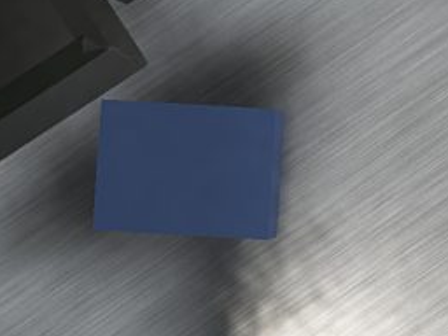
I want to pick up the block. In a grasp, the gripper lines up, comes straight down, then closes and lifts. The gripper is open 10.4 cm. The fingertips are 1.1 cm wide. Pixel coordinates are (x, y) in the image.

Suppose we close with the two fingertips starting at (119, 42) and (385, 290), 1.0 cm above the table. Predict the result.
It slips out as the fingers close.
